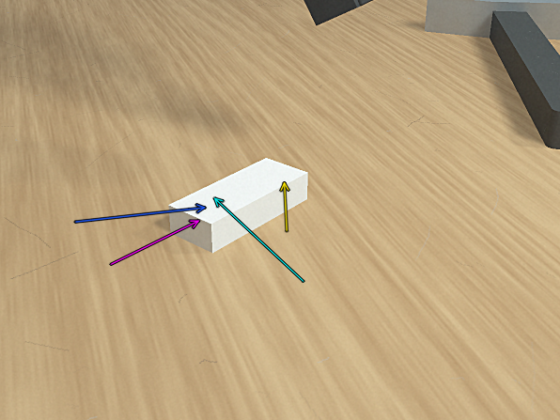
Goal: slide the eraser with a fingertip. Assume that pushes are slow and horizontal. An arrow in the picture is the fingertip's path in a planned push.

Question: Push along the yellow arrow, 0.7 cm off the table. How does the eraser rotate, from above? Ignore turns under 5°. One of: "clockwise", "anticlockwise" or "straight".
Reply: anticlockwise
